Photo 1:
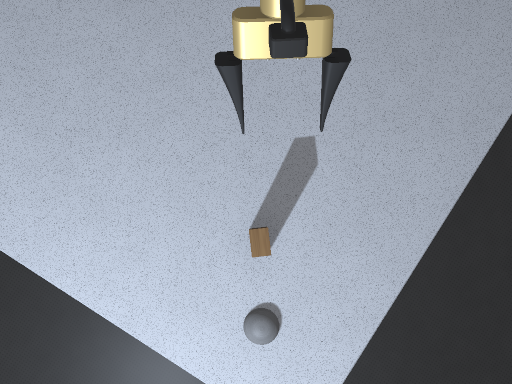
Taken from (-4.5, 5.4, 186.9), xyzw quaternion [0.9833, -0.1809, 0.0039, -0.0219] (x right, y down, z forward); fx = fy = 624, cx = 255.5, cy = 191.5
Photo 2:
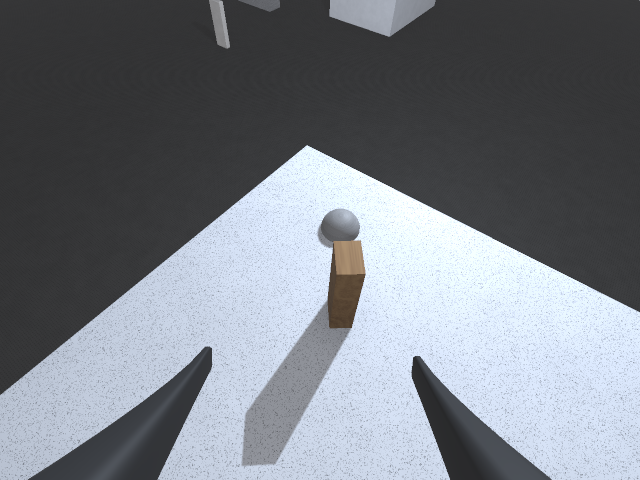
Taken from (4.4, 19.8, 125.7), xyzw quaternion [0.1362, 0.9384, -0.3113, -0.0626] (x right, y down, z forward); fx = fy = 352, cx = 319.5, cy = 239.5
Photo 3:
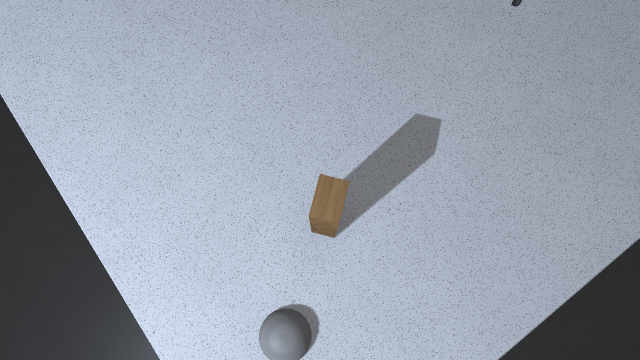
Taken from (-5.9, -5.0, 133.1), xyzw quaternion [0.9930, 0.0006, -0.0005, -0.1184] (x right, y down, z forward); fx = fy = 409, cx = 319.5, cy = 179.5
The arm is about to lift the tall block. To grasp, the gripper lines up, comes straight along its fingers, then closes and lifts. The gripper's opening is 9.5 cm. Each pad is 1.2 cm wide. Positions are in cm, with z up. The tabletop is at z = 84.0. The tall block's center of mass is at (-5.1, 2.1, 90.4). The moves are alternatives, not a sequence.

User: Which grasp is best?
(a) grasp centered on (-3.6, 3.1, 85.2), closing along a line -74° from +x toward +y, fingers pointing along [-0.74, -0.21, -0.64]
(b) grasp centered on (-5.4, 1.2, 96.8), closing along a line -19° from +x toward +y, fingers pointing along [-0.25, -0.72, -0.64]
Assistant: (b)

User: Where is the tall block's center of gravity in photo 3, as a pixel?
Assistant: (328, 210)

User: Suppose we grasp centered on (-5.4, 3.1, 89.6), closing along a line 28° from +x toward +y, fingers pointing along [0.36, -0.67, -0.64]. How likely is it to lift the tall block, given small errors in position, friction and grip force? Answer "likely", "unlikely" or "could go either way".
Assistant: unlikely

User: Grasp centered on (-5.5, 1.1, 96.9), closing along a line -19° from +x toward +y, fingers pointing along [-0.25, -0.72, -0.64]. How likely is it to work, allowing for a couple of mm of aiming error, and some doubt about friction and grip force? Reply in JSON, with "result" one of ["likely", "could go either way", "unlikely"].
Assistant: {"result": "could go either way"}

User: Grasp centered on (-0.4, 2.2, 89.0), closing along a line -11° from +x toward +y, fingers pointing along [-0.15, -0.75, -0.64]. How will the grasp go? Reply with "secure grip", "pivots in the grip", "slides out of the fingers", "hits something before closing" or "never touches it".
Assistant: hits something before closing
